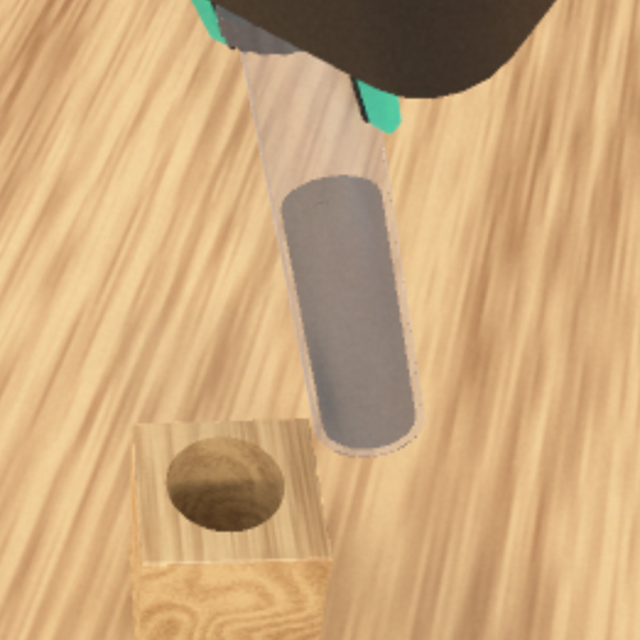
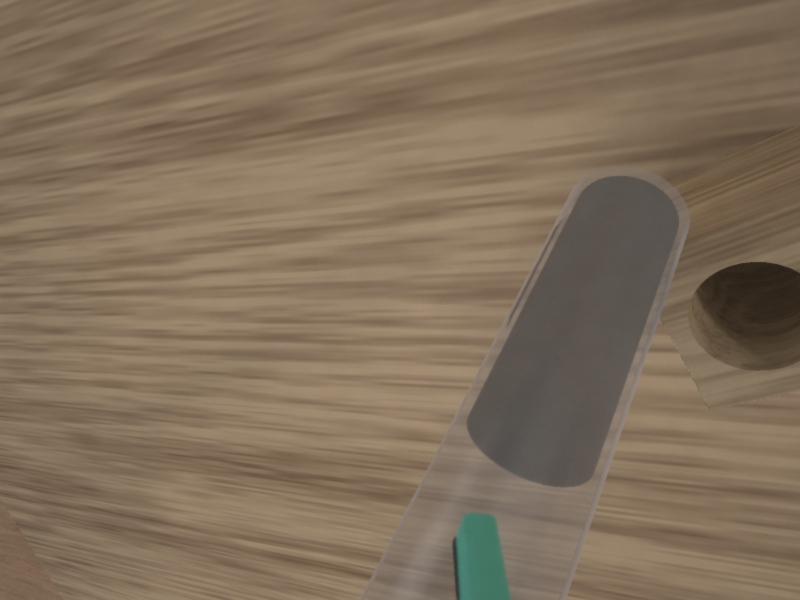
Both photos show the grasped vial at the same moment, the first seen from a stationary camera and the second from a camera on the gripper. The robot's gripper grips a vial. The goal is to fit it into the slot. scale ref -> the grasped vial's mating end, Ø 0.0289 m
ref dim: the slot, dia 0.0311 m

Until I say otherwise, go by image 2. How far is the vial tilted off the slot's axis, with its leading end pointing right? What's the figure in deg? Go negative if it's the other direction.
4
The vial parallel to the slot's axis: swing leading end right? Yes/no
No
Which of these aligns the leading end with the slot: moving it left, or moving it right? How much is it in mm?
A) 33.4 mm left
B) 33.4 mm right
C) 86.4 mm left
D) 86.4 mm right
B
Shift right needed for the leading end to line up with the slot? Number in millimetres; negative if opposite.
33.4
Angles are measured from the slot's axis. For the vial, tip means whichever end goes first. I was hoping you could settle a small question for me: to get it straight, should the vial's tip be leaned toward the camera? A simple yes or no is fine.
No
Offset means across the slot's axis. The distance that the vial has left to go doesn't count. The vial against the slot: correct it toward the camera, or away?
away
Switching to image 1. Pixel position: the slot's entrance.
(225, 483)
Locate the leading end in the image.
(369, 423)
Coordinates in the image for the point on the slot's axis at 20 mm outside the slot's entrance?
(229, 435)
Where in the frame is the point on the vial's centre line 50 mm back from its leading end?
(342, 270)
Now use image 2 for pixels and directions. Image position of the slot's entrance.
(755, 318)
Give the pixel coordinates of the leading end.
(627, 213)
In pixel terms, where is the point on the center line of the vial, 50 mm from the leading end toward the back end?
(562, 365)
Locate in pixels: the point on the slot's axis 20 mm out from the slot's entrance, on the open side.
(754, 361)
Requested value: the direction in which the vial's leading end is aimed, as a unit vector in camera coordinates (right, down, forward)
[0.45, -0.68, 0.57]
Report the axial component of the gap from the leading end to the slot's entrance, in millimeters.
5.4 mm
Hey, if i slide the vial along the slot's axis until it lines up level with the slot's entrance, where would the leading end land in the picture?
(630, 205)
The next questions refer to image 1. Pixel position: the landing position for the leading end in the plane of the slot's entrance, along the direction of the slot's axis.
(367, 436)
